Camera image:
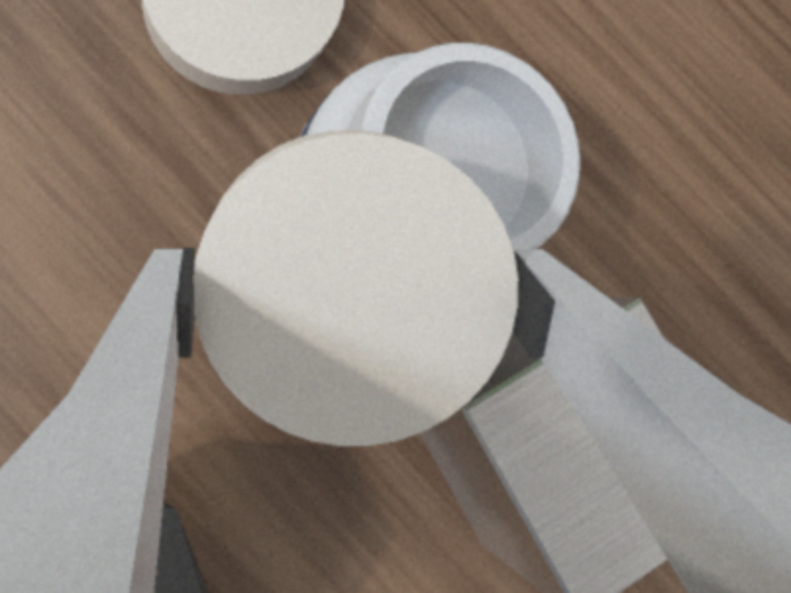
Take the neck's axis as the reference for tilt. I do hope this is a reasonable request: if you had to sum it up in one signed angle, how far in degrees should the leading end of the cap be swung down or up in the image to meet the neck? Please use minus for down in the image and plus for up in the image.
-13°

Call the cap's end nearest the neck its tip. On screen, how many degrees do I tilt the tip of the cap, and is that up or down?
13°, down

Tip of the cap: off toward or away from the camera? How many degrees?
Away, 14°

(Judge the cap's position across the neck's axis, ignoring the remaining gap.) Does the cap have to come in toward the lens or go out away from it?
out

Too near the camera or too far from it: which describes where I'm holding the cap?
Too near the camera.

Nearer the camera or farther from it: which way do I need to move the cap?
Farther from it.

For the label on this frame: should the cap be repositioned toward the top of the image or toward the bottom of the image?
Top

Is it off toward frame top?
No
